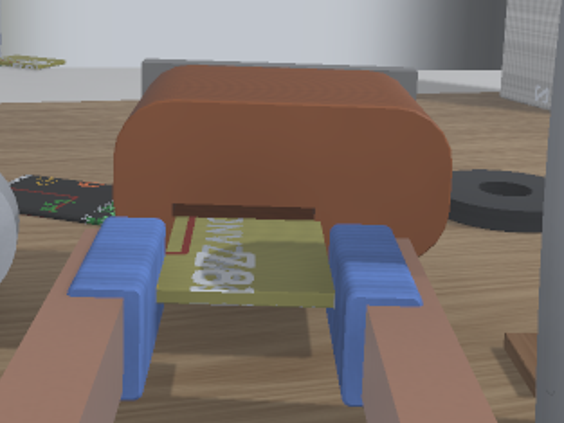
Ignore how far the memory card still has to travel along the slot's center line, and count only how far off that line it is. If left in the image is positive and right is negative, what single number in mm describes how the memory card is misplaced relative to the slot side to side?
-0.8 mm
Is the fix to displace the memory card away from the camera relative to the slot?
No
